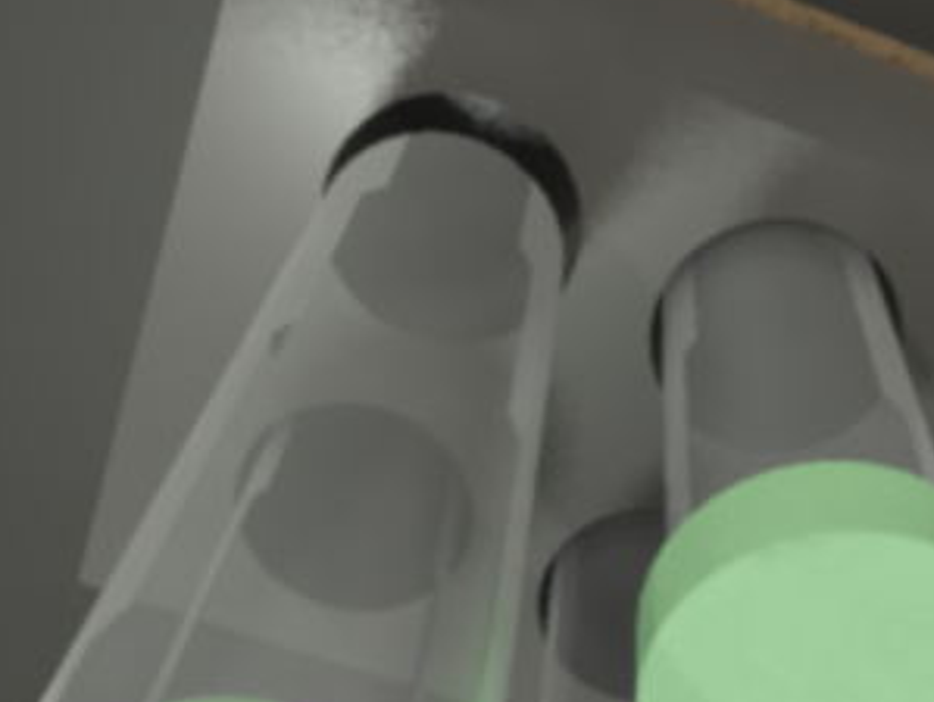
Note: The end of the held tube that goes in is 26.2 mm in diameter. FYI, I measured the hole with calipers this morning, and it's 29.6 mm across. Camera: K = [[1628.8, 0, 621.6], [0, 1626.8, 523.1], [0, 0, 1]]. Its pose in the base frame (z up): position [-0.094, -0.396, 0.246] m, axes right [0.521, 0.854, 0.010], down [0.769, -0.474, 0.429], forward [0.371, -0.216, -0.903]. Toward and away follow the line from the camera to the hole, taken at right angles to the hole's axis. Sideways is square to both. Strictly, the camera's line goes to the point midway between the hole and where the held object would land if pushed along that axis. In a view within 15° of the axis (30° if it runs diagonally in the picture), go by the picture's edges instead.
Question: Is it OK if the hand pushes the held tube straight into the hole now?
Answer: Yes. It's lined up and straight, so slide it straight in.
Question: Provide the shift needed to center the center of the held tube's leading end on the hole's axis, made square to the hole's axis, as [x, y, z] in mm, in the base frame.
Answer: [0.9, -0.7, -0.1]
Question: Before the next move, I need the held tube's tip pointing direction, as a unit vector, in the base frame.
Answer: [-0.04, 0.05, -1.00]
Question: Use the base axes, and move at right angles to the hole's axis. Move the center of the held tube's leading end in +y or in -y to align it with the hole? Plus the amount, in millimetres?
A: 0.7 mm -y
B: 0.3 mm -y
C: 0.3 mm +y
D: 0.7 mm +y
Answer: A
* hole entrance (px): [451, 223]
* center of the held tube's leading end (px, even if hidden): [439, 253]
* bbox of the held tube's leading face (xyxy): [328, 142, 550, 355]
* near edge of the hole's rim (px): [491, 100]
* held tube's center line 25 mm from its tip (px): [408, 346]
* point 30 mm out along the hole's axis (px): [418, 324]
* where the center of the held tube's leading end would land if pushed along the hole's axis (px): [452, 213]
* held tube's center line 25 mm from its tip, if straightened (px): [408, 346]
